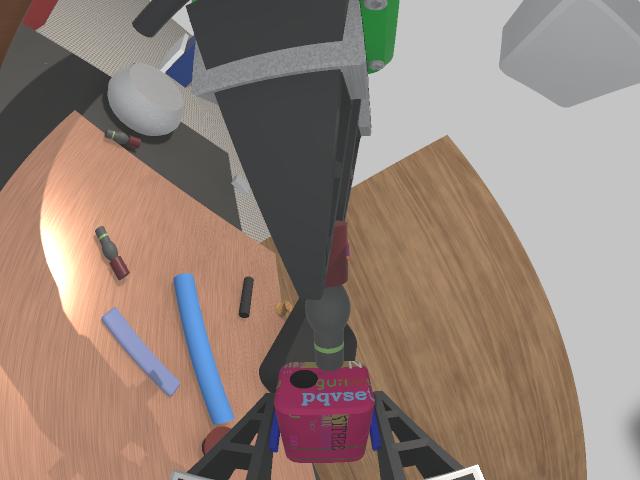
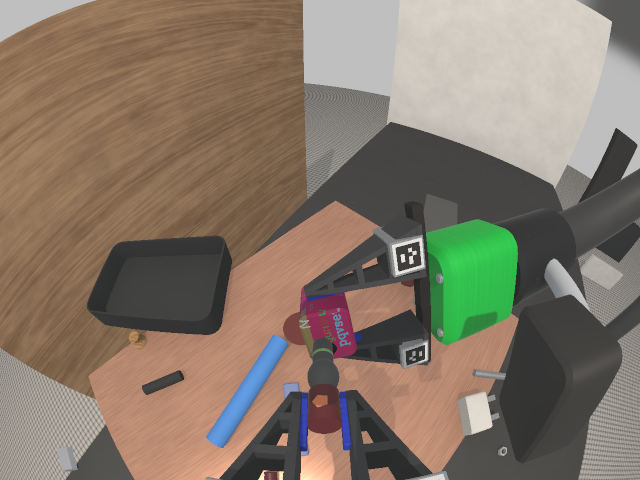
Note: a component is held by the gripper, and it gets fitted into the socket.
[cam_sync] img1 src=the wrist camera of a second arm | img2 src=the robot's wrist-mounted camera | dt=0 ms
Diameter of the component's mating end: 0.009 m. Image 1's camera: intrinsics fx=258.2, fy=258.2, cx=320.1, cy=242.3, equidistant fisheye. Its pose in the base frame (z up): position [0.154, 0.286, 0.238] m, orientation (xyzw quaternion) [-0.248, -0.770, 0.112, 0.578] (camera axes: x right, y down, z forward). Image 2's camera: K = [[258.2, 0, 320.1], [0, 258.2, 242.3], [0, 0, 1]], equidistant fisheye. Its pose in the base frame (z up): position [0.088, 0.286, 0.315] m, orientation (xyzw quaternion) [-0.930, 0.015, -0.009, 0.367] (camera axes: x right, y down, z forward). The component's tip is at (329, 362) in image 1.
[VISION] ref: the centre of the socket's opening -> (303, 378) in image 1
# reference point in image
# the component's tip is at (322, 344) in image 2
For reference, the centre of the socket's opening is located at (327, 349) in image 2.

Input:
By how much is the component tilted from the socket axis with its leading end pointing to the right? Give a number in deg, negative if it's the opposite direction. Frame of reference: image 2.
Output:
1

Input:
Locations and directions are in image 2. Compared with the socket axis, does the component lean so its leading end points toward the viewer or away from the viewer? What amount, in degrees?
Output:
Toward, 2°

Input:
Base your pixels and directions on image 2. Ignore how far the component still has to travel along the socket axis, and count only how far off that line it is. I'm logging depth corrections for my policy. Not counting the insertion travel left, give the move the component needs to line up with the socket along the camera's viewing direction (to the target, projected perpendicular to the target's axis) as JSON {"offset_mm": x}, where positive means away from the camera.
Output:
{"offset_mm": 8.3}

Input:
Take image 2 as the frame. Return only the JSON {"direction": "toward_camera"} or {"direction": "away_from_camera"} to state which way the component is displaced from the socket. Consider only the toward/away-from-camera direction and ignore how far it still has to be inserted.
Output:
{"direction": "toward_camera"}
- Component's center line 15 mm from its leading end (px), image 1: (328, 323)
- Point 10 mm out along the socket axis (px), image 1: (302, 356)
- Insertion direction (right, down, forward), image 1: [0.02, 0.97, 0.25]
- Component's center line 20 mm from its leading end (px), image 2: (323, 376)
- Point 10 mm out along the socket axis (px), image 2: (328, 362)
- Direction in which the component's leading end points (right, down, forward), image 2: [-0.01, -0.31, 0.95]
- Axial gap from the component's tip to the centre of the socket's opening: 6.4 mm
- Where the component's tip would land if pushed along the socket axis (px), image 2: (322, 336)
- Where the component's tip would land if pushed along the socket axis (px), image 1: (329, 376)

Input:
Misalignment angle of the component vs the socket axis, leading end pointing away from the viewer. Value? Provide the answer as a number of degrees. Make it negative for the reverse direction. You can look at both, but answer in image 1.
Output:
-2
